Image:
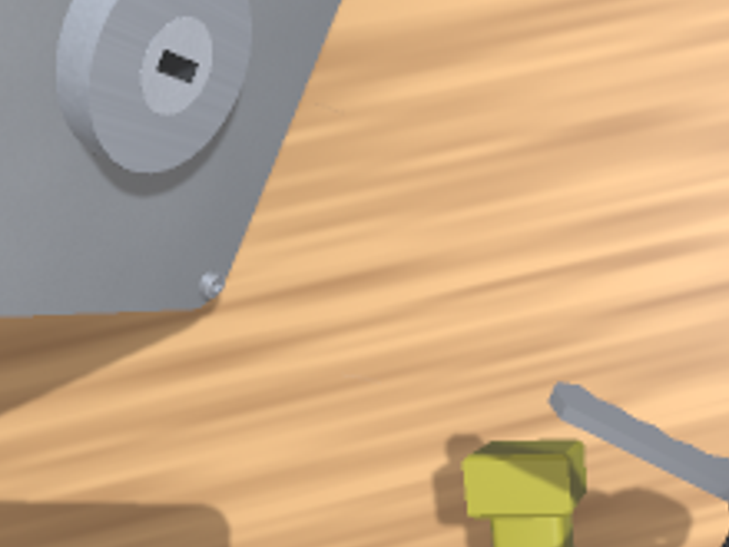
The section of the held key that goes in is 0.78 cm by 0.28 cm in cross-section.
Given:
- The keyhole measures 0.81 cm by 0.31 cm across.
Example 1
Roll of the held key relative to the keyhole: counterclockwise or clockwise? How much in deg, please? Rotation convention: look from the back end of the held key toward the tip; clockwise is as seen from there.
Counterclockwise, 22°
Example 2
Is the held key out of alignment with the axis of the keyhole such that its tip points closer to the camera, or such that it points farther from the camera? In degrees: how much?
0°
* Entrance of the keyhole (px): (178, 67)
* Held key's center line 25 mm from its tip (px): (699, 465)
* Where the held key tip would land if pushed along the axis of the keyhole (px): (125, 175)
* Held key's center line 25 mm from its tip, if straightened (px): (699, 465)
